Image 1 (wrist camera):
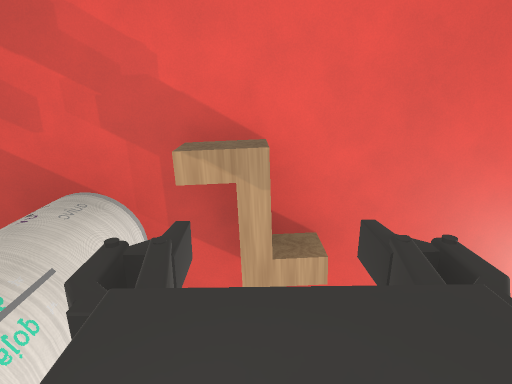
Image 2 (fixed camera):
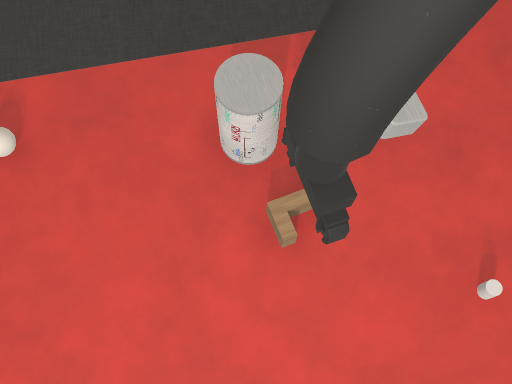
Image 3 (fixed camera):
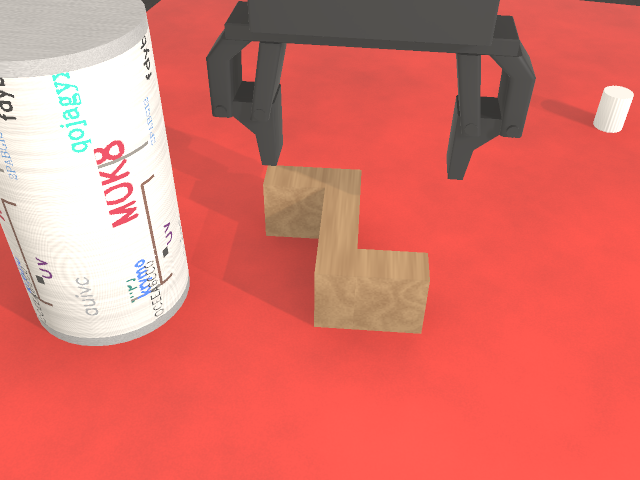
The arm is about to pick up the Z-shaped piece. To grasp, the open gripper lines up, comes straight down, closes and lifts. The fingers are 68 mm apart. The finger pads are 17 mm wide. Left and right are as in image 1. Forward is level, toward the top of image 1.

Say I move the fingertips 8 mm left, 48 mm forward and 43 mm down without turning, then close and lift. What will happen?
The fingers miss it, and close on air.

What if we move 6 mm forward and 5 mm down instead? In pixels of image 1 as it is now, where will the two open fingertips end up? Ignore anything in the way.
(192, 221) and (356, 219)

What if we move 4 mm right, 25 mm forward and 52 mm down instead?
(213, 156) and (338, 156)

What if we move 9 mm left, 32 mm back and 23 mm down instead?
(185, 279) and (320, 277)

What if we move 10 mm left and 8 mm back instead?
(168, 258) and (333, 256)
